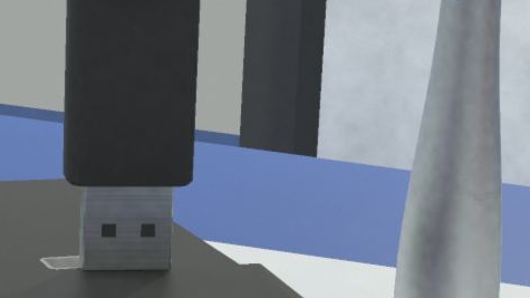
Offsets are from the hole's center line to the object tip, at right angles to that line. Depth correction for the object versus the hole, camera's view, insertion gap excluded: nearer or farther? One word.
farther
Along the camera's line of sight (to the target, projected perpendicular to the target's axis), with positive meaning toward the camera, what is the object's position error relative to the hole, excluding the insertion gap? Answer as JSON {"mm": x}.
{"mm": 3.1}
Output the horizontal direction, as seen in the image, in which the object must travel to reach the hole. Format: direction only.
left
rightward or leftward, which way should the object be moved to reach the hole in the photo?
leftward
